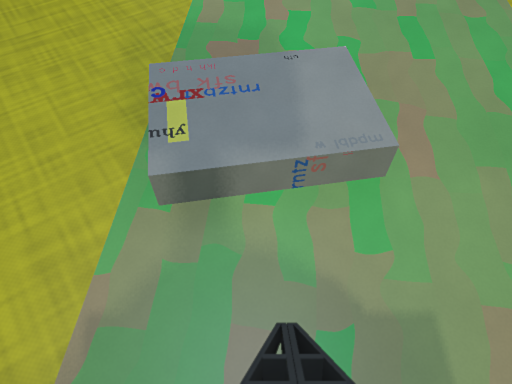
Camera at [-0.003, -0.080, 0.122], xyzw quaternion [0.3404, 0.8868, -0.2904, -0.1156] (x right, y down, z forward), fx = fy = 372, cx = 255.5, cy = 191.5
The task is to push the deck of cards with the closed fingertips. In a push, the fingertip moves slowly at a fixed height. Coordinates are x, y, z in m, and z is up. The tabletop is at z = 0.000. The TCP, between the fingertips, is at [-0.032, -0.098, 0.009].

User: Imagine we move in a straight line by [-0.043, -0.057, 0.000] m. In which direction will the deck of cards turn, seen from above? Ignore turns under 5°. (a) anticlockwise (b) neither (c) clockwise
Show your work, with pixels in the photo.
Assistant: The push goes from [286, 331] to [262, 153].
In the photo, it goes mostly up.
The center of mass is at [261, 117].
The push's line passes through the center of mass.
Pushing up, through the center of mass, slides it with almost no turn.
Answer: b
